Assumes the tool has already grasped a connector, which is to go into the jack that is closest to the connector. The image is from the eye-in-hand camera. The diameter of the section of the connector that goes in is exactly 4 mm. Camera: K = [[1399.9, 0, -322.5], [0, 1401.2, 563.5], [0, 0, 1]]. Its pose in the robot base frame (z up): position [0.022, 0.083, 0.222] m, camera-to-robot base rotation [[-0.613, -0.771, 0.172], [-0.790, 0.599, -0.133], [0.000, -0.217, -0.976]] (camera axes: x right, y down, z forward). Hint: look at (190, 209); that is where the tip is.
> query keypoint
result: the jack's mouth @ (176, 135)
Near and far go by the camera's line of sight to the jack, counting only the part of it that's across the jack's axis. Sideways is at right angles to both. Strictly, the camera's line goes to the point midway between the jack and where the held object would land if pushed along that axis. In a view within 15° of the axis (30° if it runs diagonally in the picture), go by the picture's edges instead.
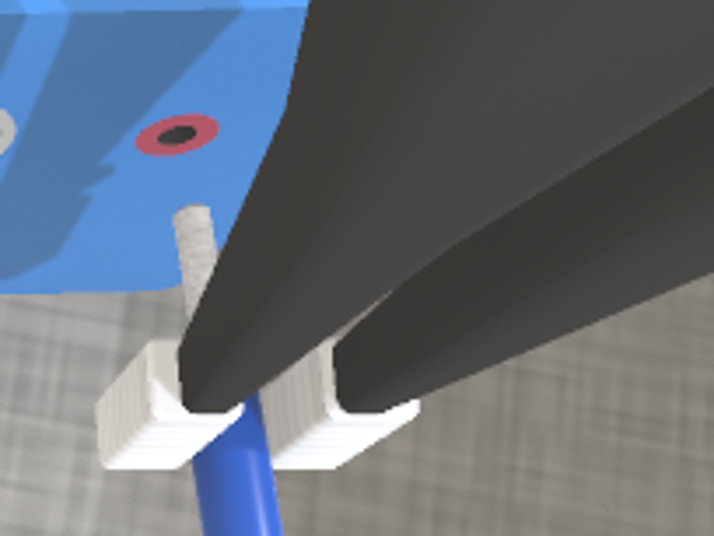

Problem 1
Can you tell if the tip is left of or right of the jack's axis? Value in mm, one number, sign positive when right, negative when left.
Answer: 0.6
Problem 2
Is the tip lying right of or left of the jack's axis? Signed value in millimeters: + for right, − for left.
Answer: 0.6
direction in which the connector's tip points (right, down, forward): [-0.07, -0.98, 0.20]
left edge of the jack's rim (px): (157, 139)
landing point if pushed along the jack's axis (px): (181, 127)
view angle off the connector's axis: 67°
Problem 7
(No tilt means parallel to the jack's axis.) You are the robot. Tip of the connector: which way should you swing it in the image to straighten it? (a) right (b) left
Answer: a
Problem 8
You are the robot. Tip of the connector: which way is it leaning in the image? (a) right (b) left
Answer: b
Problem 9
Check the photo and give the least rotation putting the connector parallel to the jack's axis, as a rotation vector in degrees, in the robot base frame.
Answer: [1, 1, -3]
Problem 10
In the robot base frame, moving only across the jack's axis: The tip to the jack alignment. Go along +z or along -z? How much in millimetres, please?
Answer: -z, 1.7 mm
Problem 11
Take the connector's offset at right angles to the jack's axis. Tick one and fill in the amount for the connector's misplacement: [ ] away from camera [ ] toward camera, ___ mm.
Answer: Toward camera, 1.7 mm
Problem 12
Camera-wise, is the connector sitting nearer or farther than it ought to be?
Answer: nearer
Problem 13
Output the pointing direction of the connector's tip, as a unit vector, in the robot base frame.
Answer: [0.83, -0.55, 0.02]
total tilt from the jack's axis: 3°
